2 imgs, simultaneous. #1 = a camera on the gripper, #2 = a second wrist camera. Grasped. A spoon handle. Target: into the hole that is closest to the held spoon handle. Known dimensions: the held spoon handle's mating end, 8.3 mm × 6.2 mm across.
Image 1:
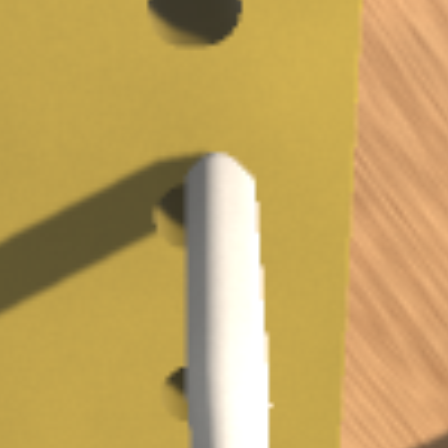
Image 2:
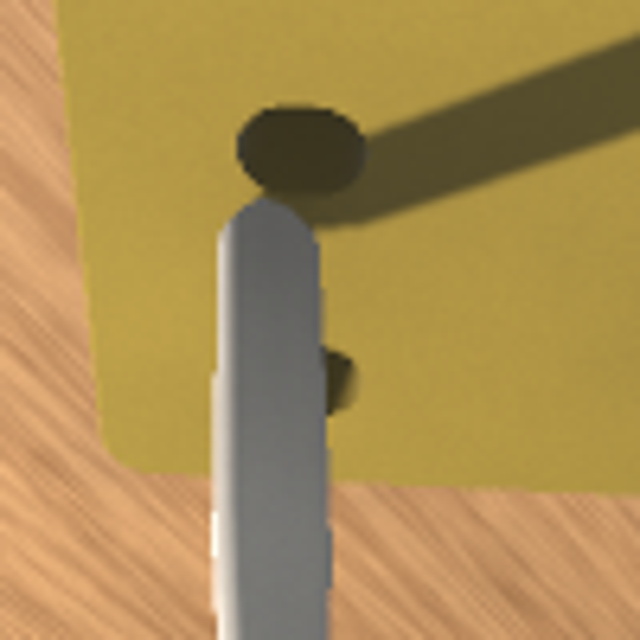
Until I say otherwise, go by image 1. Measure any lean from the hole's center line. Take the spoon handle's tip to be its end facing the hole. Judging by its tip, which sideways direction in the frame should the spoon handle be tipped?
Left
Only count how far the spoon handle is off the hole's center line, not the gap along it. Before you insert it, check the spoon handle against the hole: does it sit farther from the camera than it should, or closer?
Closer
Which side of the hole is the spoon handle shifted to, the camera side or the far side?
The camera side, 5.4 mm.
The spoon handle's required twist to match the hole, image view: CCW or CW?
CCW
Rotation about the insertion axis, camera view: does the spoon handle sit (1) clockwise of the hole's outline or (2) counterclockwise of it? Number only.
1
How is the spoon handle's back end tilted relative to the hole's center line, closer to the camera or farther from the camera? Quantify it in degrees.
8° farther
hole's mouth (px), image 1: (197, 216)
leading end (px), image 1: (219, 168)
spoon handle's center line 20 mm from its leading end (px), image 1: (223, 264)
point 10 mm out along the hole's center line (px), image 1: (206, 250)
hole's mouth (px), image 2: (301, 151)
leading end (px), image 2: (269, 222)
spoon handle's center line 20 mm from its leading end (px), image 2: (270, 358)
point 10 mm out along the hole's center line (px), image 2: (292, 233)
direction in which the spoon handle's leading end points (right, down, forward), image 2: [0.00, -0.71, 0.70]
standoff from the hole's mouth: 0.11 cm
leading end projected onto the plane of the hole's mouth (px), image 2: (270, 214)
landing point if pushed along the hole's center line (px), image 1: (218, 165)
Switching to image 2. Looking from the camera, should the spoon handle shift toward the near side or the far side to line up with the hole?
Near side
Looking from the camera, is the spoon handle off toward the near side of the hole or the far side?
Far side
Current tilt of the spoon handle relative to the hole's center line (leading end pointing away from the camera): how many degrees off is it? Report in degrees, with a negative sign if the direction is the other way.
10
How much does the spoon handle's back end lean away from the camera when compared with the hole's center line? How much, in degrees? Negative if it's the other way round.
-10
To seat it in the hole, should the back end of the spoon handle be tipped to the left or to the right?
left
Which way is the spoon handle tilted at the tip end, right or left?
Left
